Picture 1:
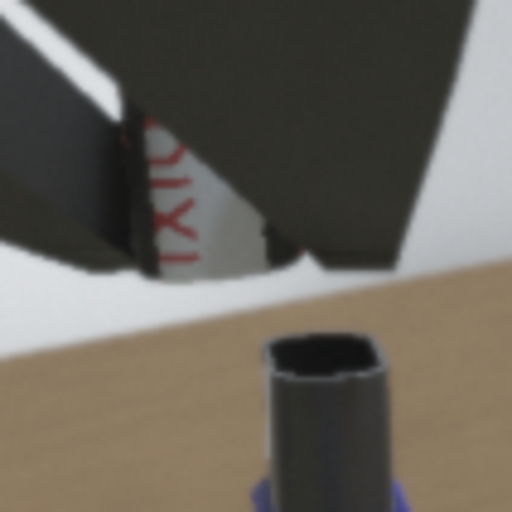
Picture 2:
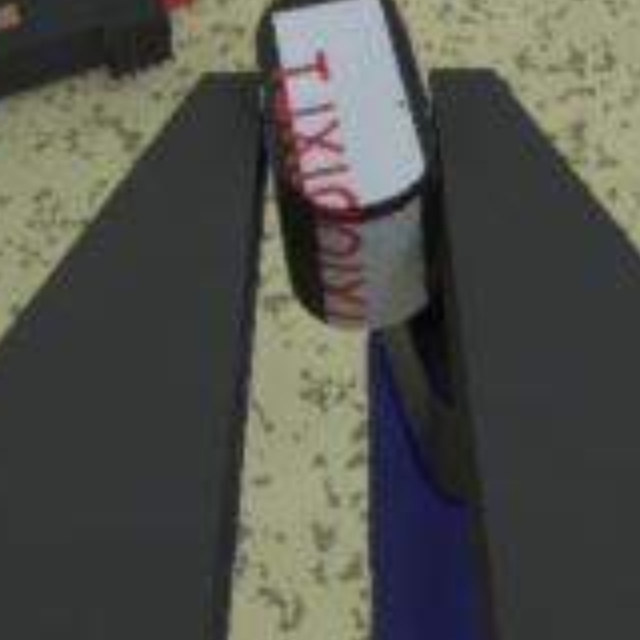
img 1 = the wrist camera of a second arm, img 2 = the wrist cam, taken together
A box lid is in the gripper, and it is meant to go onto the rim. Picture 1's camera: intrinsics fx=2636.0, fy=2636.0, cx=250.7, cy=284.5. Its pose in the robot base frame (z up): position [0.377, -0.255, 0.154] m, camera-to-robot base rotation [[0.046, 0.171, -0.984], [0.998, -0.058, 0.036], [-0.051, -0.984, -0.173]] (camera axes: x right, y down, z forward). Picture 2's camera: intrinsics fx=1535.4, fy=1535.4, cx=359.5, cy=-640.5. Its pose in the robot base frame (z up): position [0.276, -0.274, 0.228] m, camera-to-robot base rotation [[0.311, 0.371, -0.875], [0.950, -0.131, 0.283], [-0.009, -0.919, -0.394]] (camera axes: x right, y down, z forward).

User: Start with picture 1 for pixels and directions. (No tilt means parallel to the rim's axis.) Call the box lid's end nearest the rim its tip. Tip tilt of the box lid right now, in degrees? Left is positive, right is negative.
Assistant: -3°
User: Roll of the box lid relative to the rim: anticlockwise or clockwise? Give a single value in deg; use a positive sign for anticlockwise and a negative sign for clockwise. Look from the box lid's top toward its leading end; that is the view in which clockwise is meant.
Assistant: -7
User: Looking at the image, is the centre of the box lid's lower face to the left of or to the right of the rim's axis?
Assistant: Left
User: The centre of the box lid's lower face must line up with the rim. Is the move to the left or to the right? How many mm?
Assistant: 6 mm right
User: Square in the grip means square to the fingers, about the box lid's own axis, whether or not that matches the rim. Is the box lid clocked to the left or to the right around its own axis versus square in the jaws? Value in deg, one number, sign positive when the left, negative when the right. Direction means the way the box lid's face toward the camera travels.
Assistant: -11
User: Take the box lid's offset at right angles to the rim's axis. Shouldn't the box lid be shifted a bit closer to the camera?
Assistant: Yes
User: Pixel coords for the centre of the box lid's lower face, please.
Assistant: (226, 257)
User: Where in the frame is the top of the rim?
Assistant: (323, 354)
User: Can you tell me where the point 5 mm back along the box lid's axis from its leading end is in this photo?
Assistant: (218, 185)
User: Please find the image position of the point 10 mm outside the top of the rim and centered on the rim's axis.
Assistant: (316, 206)
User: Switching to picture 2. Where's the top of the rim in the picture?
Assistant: (453, 303)
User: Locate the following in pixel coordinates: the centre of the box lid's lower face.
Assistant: (352, 205)
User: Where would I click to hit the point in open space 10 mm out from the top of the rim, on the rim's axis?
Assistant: (455, 208)
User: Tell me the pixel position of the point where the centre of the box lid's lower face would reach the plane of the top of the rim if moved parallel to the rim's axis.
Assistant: (353, 261)
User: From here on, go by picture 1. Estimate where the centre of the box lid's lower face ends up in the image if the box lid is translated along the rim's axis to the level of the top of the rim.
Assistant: (230, 343)
